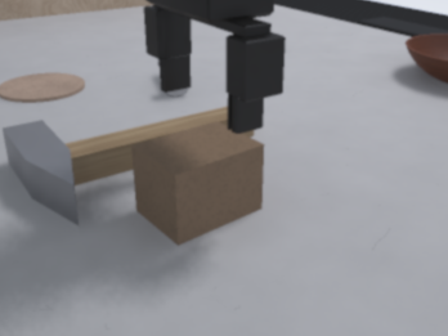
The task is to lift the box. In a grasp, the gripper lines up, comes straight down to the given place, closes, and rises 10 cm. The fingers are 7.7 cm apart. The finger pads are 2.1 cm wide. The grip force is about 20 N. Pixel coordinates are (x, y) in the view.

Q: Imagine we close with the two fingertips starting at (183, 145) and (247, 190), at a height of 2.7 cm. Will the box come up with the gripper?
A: Yes
